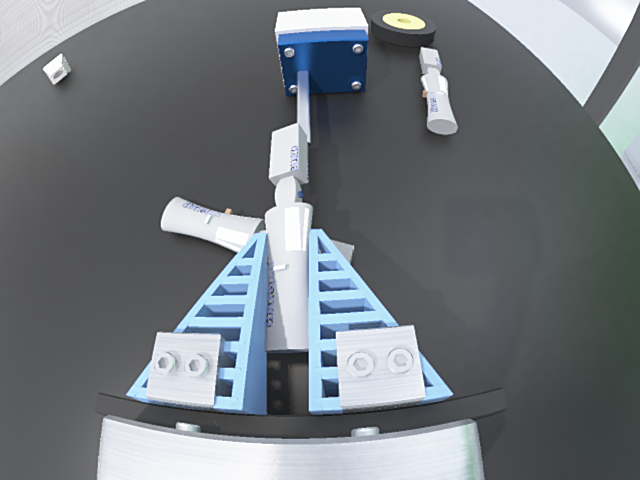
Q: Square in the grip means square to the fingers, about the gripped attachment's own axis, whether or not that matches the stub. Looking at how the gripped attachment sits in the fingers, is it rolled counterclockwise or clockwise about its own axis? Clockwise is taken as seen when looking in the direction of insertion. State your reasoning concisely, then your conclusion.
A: Across its leading end, its midline runs from (276, 138) to (303, 129)
Square in the fingers, that would run from (275, 135) to (304, 132)
So it's rolled about 19° counterclockwise
Answer: Counterclockwise
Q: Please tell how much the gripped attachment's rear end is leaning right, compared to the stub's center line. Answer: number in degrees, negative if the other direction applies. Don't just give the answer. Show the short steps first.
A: Leading end at (289, 134)
50 mm back along its center line: (288, 248)
If it were straight, that would be at (288, 248)
The difference has a component of 0.2 px right
At about 3.24 px/mm, that's 0.2 / 3.24 = 0.1 mm
Its rear end leans asin(0.1 / 50) = 0° that way
Answer: 0
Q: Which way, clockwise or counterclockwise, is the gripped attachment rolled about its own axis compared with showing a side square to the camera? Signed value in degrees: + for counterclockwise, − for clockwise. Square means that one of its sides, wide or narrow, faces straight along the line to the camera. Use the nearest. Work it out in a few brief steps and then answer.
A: Across its leading end, its midline runs from (276, 138) to (303, 129)
Square to the camera, that would run from (275, 133) to (304, 134)
So it's rolled about 28° counterclockwise
Answer: 28
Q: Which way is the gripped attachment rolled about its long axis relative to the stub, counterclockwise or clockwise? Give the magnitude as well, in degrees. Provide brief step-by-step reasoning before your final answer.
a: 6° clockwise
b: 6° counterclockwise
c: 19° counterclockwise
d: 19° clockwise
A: Across its leading end, its midline runs from (276, 138) to (303, 129)
Matched to the stub, that would run from (275, 135) to (304, 132)
So it's rolled about 19° counterclockwise
Answer: c
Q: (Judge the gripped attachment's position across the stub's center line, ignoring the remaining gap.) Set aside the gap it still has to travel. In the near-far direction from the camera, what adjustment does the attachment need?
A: Move it farther from the camera.
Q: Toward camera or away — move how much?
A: 6.3 mm away from the camera.
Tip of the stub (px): (303, 144)
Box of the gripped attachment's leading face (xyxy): [271, 122, 307, 145]
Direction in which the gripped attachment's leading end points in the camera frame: [-0.05, -0.90, 0.44]
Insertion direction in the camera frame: [-0.04, -0.90, 0.44]
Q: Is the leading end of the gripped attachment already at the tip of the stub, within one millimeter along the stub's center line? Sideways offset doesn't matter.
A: Yes
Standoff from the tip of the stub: 0.2 mm
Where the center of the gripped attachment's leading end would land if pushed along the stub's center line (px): (289, 133)
